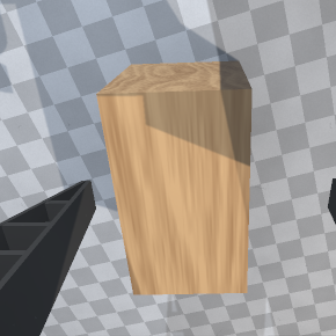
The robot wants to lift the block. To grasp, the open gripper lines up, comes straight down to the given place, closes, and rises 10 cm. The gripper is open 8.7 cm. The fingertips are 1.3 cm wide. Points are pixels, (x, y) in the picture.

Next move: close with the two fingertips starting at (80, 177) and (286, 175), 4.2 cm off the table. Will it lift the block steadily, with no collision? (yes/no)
yes
